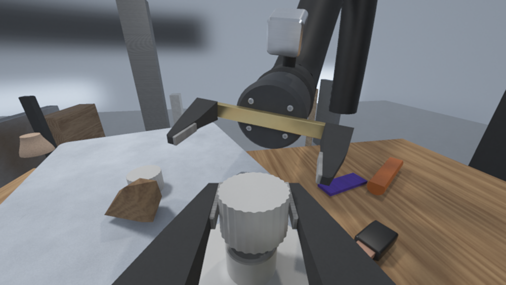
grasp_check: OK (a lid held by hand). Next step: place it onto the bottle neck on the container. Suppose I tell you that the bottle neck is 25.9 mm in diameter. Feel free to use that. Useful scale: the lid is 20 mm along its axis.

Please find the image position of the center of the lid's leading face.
(253, 225)

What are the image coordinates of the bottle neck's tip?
(251, 239)

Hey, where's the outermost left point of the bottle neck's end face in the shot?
(226, 239)

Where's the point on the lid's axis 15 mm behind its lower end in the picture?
(253, 198)

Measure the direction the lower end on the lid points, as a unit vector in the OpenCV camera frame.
[0.00, 0.95, 0.32]

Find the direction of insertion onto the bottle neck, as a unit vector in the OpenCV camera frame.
[0.00, 0.92, 0.39]

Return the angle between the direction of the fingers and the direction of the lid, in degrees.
94°

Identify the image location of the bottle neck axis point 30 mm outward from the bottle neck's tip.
(250, 188)

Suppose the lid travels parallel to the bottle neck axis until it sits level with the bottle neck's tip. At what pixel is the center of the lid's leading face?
(253, 238)

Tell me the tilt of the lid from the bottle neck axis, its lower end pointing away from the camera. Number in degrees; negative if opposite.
-4

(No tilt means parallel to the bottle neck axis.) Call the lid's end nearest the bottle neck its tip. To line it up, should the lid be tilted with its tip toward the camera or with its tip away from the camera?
Tilt it 4° with its tip away from the camera.
